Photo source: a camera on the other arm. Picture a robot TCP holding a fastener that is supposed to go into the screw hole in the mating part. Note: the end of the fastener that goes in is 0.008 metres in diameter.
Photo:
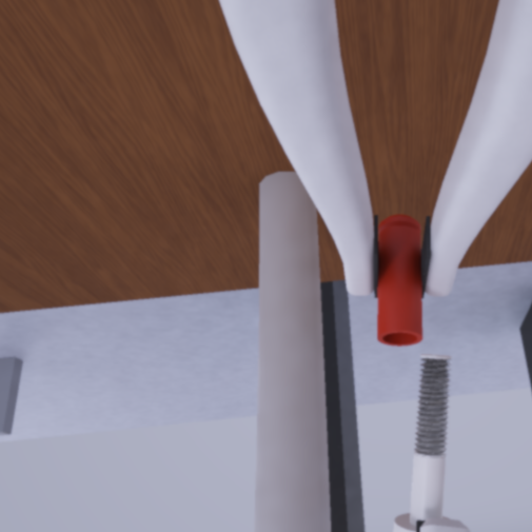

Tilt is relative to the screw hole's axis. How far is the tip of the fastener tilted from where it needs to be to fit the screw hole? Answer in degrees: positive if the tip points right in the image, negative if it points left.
+5°

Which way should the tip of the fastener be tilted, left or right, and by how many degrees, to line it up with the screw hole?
Left, 5 degrees

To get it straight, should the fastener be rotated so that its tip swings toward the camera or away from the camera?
Away from the camera

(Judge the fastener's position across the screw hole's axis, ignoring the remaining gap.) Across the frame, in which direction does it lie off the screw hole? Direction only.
right
